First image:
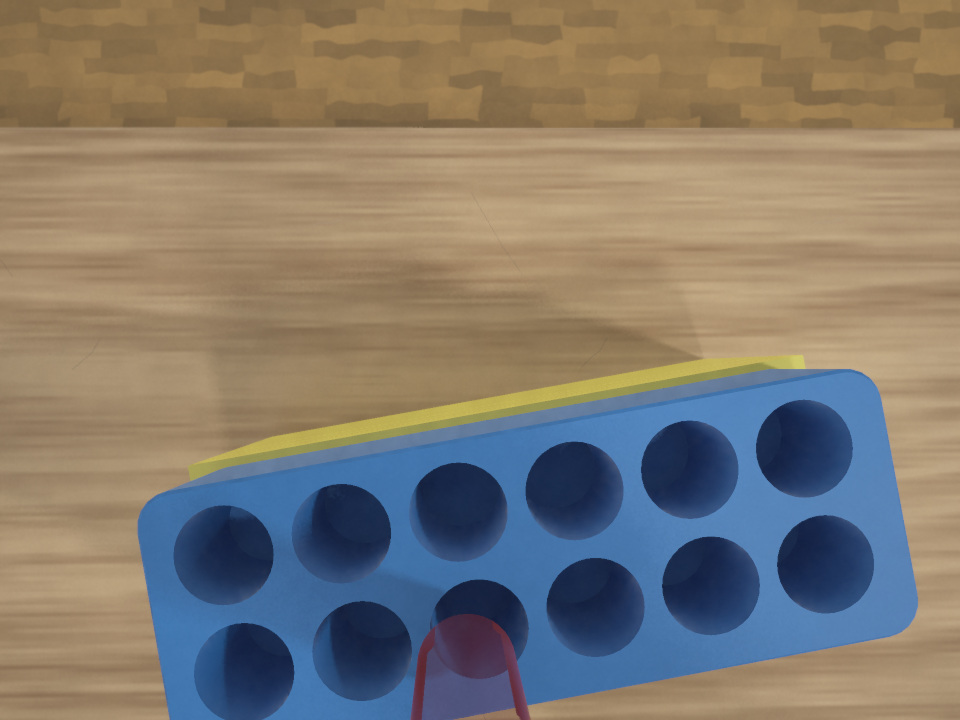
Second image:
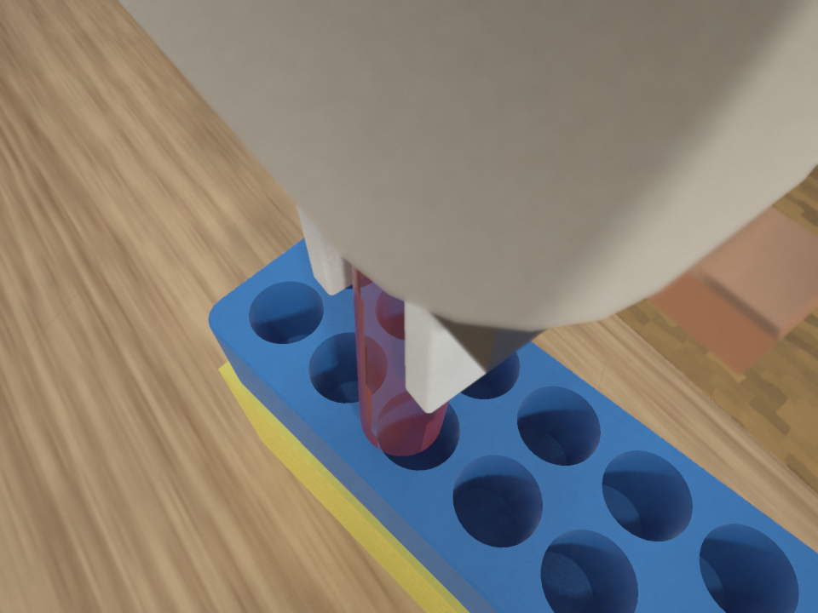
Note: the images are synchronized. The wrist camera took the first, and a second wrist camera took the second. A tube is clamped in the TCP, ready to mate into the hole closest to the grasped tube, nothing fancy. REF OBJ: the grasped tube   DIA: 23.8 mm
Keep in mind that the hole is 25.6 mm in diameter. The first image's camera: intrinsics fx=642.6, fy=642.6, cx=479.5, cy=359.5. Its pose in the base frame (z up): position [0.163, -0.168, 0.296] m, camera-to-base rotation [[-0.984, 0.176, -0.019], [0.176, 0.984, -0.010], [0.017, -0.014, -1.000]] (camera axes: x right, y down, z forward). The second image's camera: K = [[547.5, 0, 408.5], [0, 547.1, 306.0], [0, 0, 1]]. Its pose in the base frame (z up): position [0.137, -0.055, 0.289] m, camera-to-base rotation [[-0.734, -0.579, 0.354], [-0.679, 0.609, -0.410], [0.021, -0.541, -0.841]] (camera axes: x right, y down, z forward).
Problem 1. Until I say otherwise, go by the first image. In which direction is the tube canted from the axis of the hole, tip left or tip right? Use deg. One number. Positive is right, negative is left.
-2
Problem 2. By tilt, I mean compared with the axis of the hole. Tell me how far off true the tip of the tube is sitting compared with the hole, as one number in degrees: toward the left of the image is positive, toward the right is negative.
2°
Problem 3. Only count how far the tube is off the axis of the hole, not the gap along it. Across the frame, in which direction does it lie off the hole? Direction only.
left
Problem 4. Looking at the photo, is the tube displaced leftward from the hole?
Yes
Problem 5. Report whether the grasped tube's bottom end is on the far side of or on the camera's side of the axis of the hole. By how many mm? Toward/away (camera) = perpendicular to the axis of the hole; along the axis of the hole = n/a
Far side, 4.1 mm
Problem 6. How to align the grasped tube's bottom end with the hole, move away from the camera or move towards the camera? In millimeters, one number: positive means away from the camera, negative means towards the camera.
-4.1
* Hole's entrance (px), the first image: (479, 629)
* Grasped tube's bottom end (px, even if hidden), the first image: (466, 662)
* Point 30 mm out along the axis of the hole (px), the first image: (481, 686)
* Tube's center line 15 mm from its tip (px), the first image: (468, 691)
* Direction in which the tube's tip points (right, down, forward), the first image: [-0.05, 0.04, 1.00]
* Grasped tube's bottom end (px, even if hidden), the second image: (401, 416)
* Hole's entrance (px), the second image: (418, 428)
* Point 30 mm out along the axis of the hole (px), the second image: (422, 387)
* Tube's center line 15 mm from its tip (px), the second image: (403, 396)
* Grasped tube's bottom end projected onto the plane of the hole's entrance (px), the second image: (401, 428)
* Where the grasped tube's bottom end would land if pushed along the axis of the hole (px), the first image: (466, 645)
